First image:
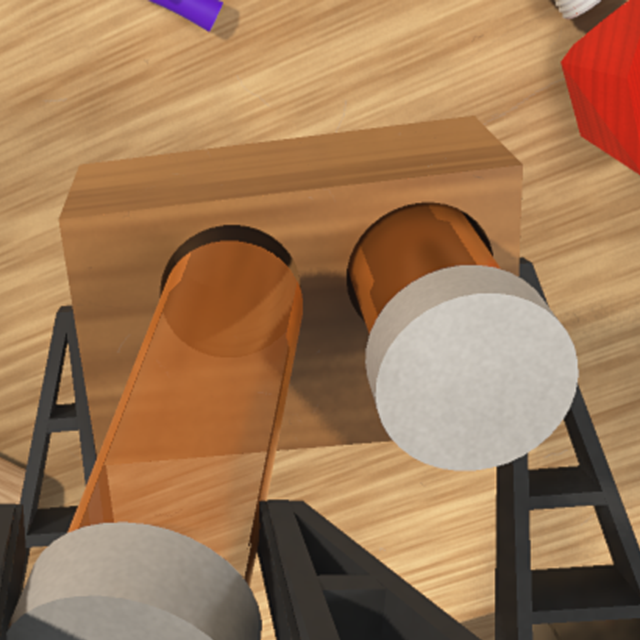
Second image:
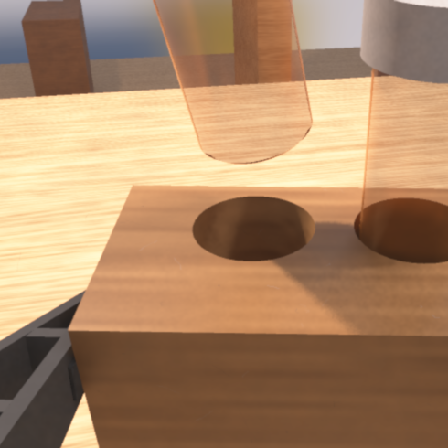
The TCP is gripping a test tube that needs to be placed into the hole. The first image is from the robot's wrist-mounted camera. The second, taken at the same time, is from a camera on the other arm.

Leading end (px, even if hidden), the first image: [233, 301]
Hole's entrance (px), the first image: [229, 293]
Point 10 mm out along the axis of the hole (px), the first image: [231, 315]
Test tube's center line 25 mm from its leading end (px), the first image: [206, 394]
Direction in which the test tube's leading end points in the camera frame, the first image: [0.24, -0.61, 0.76]
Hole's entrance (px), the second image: [253, 226]
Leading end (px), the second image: [256, 133]
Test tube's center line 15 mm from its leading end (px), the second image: [236, 55]
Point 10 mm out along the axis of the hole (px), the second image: [252, 179]
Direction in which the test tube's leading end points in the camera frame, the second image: [0.17, 0.71, 0.68]
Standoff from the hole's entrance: 16.6 mm
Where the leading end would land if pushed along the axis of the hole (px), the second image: [258, 213]
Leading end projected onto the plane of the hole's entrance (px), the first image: [231, 264]

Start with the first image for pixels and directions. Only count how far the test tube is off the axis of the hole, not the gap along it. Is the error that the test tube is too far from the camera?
No

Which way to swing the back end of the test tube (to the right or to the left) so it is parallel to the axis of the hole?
Right

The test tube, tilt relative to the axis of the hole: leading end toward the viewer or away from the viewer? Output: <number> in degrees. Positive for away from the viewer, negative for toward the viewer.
-8
